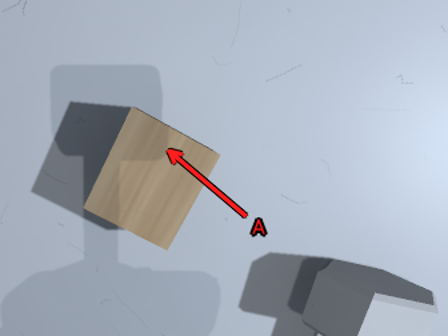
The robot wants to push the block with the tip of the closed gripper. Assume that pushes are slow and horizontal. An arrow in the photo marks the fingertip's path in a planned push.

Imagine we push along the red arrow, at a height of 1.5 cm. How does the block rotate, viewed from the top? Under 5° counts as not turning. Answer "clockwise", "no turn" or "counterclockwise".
counterclockwise
